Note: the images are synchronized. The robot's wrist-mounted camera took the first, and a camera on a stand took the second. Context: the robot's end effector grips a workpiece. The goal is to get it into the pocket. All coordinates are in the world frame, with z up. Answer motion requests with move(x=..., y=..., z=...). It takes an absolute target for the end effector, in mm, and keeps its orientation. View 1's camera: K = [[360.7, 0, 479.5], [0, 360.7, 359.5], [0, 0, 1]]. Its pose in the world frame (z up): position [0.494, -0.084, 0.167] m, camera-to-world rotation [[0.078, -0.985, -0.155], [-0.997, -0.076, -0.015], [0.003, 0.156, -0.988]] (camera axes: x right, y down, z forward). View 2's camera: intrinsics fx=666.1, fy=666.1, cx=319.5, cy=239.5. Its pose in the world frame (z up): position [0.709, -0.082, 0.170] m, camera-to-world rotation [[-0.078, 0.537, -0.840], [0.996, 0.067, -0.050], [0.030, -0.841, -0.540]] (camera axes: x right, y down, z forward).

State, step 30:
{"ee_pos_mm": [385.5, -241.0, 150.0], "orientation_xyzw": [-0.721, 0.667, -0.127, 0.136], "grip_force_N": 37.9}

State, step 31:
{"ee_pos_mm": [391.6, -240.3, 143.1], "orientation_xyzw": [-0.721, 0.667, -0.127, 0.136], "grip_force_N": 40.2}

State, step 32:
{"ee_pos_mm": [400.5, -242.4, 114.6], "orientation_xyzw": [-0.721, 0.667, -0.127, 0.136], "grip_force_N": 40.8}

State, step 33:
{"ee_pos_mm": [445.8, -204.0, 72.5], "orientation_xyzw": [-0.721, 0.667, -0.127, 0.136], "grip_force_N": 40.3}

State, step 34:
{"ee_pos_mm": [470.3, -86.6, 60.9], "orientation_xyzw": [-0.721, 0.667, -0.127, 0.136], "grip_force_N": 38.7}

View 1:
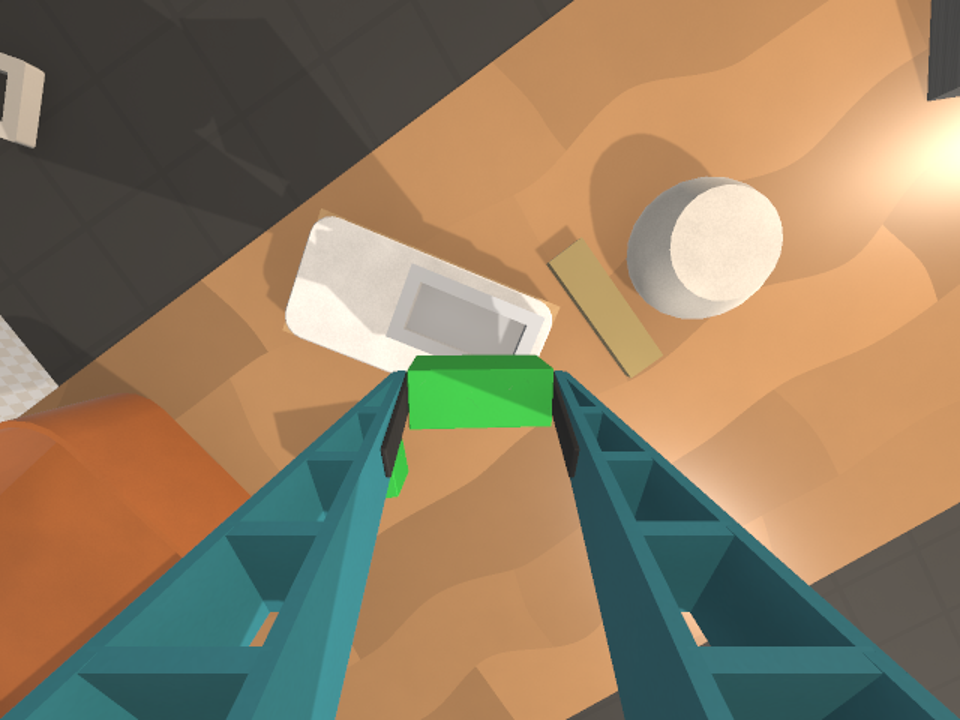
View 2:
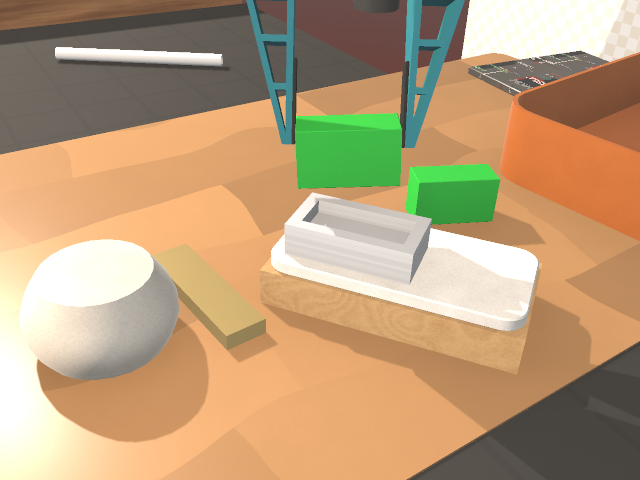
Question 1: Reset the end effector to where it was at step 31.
move(x=391.6, y=-240.3, z=143.1)
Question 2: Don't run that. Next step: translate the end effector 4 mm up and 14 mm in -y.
move(x=470.3, y=-100.6, z=64.9)
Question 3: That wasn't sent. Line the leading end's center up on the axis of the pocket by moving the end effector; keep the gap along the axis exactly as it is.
move(x=487.1, y=-81.1, z=60.9)
